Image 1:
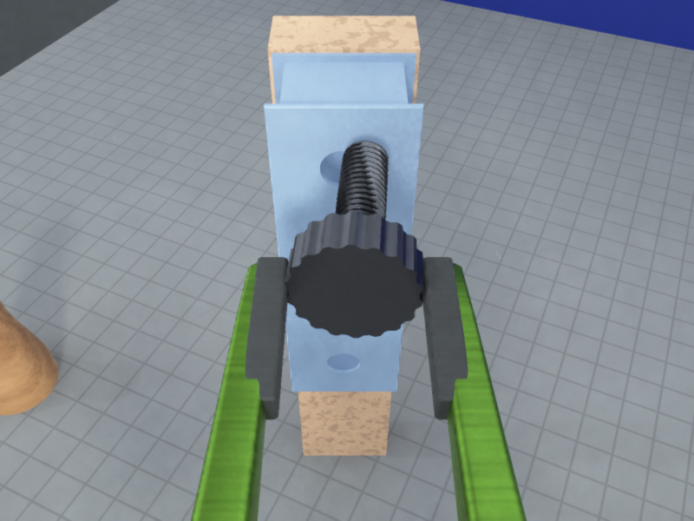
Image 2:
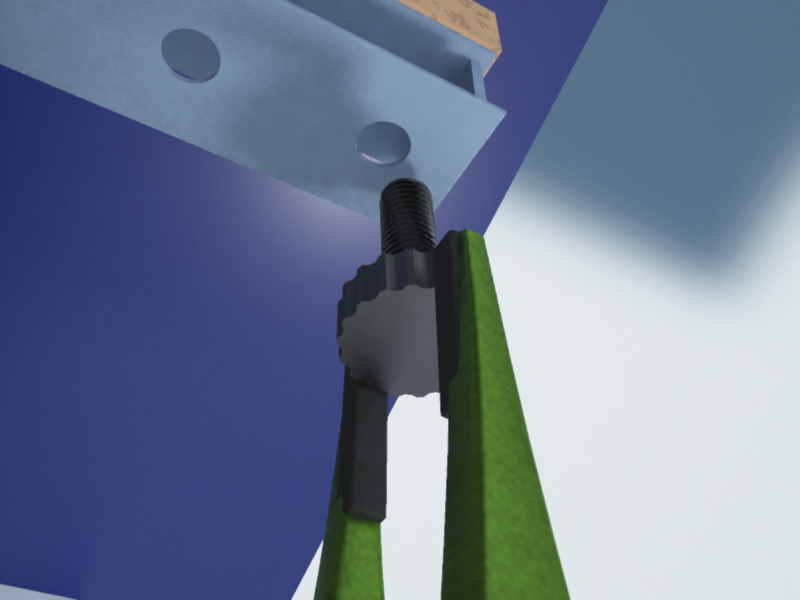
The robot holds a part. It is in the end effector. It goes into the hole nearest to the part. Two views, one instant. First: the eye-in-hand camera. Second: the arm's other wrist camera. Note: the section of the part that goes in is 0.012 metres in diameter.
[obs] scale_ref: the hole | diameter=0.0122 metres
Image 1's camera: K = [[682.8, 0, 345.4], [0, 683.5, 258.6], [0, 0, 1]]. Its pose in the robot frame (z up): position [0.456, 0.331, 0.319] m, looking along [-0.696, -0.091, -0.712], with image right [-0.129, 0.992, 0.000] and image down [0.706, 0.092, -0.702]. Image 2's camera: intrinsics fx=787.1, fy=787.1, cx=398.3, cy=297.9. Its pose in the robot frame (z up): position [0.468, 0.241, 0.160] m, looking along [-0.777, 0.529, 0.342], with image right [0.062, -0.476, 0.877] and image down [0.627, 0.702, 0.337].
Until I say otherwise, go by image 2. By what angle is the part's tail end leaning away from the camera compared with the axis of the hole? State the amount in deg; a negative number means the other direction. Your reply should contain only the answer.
-3.7
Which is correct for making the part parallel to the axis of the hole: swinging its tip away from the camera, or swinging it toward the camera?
Toward
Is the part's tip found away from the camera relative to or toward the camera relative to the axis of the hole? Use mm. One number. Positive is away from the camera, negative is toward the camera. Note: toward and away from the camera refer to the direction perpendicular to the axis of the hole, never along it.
9
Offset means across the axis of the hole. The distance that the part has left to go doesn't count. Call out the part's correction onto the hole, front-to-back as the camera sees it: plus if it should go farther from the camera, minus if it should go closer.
-9 mm
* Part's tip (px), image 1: [365, 158]
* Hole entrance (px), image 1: [342, 169]
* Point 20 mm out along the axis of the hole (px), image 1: [341, 219]
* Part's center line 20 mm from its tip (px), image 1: [360, 210]
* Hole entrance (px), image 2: [383, 144]
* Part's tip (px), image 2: [405, 198]
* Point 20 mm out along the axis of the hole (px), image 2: [382, 201]
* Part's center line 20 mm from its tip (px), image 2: [409, 254]
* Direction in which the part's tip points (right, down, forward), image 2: [-0.03, -0.67, 0.75]
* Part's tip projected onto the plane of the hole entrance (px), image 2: [405, 179]
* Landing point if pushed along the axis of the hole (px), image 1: [364, 142]
